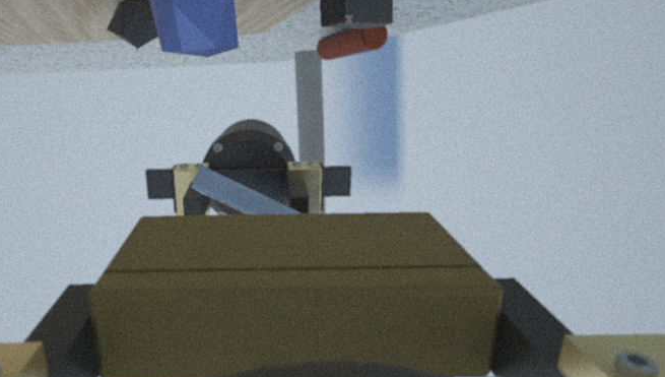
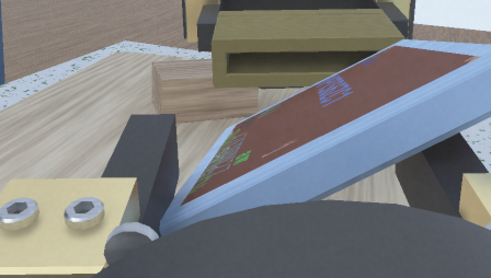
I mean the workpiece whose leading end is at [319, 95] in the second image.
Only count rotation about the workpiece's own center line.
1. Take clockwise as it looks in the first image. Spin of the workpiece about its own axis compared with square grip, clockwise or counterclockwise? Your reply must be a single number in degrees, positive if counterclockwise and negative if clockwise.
-26

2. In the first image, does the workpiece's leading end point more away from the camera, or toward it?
toward

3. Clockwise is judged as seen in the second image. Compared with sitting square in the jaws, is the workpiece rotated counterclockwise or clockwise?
counterclockwise
